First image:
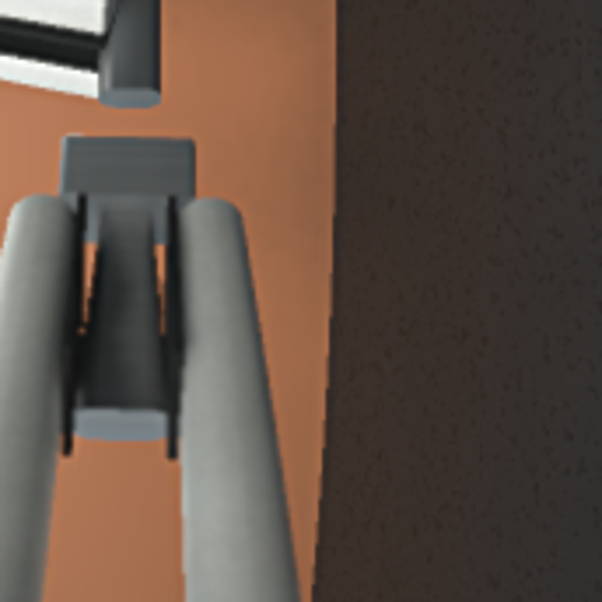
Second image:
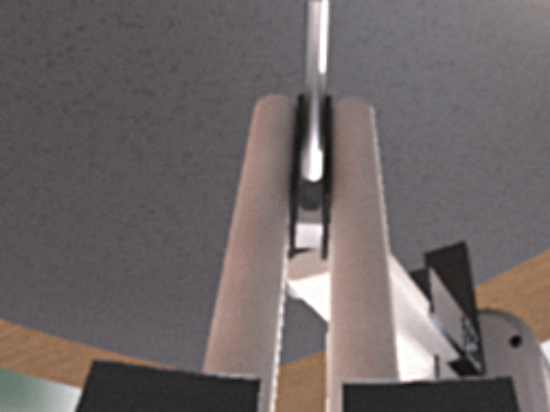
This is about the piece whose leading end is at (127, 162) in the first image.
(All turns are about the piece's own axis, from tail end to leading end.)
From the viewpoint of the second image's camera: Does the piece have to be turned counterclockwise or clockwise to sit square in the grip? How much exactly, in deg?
0°
